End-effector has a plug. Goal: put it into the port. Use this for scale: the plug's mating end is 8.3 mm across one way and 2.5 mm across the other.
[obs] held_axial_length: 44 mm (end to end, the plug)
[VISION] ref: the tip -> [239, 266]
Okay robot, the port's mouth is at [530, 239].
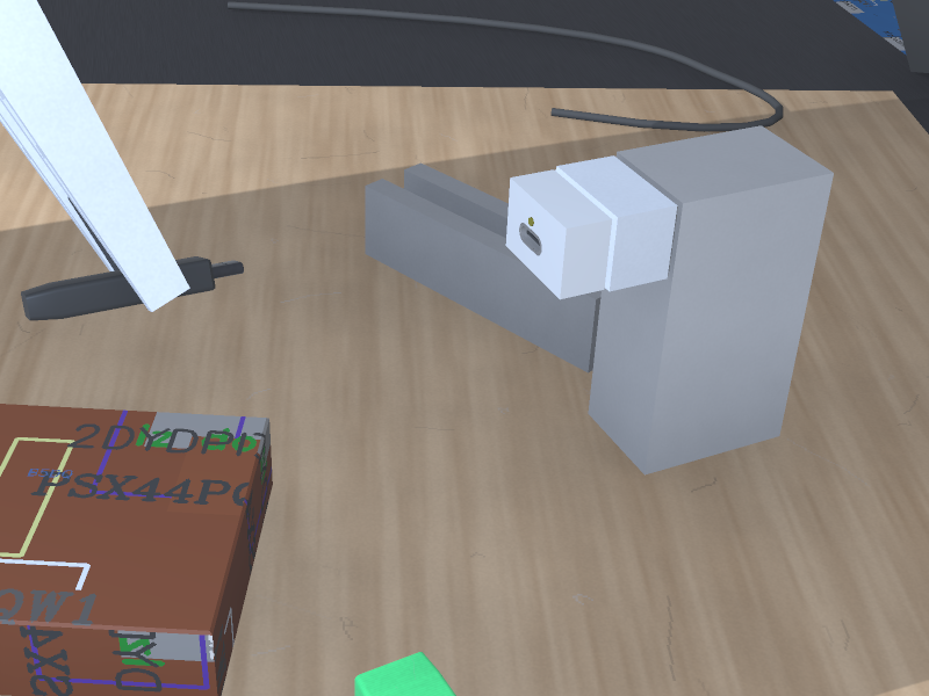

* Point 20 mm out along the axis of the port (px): [449, 255]
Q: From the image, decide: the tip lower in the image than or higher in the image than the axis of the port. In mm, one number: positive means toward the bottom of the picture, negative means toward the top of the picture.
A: -6.5
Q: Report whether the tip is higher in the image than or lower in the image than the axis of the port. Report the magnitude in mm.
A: Higher, 6.5 mm
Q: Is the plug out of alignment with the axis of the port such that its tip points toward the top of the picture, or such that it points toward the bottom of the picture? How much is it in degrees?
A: Down, 1 degree
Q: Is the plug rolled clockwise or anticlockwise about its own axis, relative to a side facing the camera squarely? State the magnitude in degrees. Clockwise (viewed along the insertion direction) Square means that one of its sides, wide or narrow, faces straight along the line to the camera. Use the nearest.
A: Clockwise, 6 degrees
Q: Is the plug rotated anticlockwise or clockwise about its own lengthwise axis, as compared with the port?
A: Anticlockwise
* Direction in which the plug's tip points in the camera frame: [0.91, -0.20, 0.37]
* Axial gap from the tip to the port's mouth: 63.5 mm
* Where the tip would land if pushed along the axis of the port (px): [504, 214]
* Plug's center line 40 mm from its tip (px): [46, 302]
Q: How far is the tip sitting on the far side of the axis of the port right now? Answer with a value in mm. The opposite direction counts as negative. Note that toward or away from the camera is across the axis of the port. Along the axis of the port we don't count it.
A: 10.7
